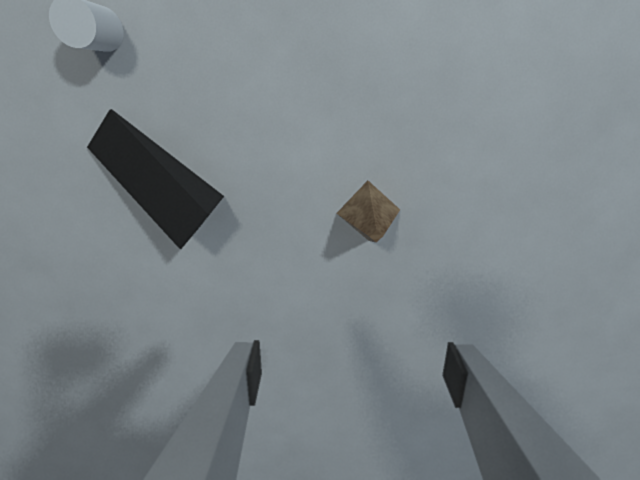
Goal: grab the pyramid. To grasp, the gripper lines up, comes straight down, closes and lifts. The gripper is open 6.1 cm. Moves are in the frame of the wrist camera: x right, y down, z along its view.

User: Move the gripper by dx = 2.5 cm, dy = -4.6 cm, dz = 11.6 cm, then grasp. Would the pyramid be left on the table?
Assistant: No

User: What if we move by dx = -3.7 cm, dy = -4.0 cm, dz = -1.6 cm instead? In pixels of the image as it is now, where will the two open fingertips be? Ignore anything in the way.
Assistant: (126, 236) and (336, 237)

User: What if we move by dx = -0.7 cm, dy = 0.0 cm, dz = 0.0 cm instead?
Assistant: (239, 356) and (422, 358)
